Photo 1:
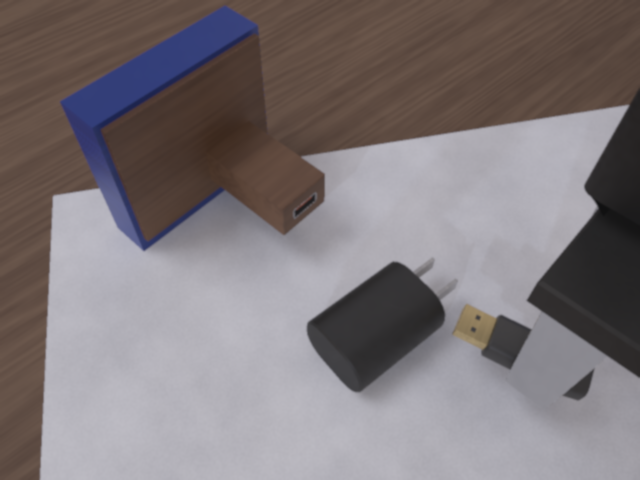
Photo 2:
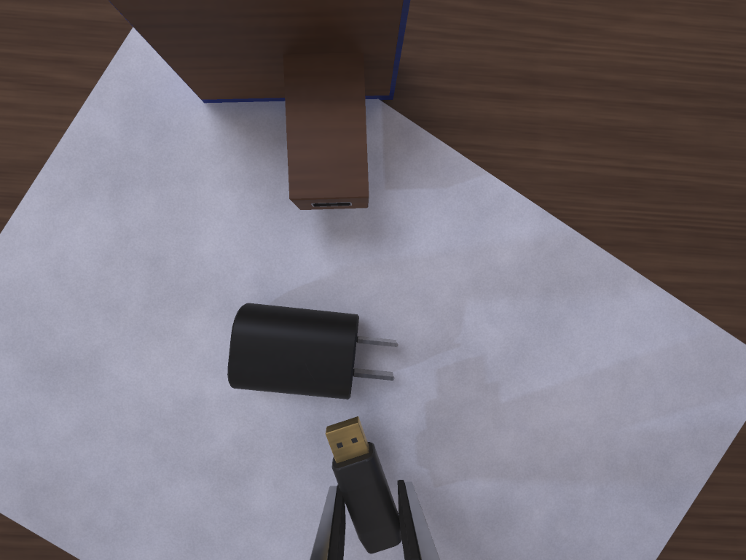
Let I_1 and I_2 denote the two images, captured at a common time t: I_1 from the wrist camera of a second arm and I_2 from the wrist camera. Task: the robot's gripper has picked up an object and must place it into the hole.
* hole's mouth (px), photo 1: (305, 205)
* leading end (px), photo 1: (459, 318)
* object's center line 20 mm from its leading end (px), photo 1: (511, 344)
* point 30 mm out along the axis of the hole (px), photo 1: (361, 246)
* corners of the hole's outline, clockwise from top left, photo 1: (294, 210), (315, 192), (315, 200), (294, 218)
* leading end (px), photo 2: (342, 424)
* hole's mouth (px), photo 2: (331, 204)
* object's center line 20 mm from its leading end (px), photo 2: (360, 473)
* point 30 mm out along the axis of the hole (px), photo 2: (335, 292)
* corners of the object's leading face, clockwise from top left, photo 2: (326, 426), (358, 415), (358, 422), (325, 433)
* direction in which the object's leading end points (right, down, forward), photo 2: [-0.31, -0.94, -0.15]
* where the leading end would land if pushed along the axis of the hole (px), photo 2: (333, 204)
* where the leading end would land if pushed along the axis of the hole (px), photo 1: (305, 206)
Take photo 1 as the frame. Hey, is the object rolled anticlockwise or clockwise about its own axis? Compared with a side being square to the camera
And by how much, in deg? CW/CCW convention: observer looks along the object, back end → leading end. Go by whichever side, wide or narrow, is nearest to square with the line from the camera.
30 deg clockwise
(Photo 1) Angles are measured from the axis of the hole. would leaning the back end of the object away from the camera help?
no
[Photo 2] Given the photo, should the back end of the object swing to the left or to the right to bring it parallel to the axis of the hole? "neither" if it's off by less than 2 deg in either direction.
left
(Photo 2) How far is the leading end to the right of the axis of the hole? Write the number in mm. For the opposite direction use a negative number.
0
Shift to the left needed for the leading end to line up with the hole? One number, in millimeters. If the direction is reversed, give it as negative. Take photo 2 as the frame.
0
